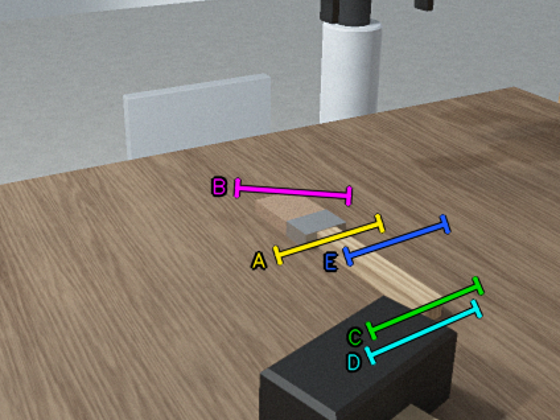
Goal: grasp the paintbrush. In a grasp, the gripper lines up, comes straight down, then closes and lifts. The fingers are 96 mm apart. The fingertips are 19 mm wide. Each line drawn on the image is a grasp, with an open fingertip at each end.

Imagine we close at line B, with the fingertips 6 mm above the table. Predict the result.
It slips out as the fingers close.
